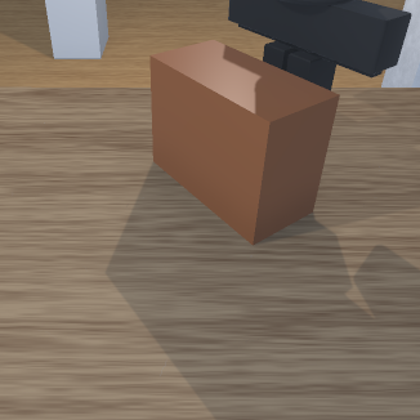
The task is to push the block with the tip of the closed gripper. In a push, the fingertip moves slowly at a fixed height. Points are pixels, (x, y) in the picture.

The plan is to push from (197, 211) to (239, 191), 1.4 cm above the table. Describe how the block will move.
It slides, and turns counterclockwise by about 10° (seen from above).

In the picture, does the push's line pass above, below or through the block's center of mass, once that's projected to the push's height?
Below it

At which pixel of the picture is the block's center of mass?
(231, 133)
